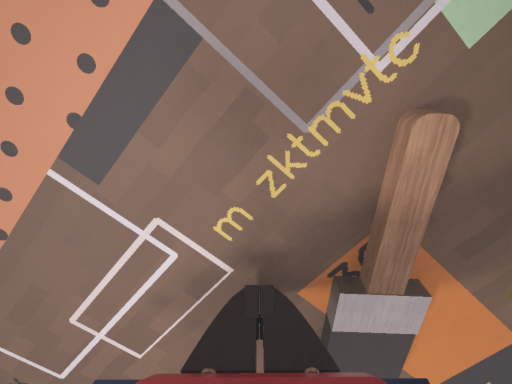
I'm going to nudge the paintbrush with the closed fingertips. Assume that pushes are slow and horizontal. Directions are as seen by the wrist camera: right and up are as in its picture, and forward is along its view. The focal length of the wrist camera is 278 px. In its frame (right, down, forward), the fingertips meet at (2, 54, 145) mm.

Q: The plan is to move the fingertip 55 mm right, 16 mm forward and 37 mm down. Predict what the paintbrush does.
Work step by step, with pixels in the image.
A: The push goes from (259, 295) to (353, 349).
In the image, it goes mostly right.
The center of mass is at (378, 294).
The push's line passes below the center of mass.
Pushing right, below the center of mass, turns it counterclockwise.
Answer: It slides, and turns counterclockwise by about 20° (seen from above).
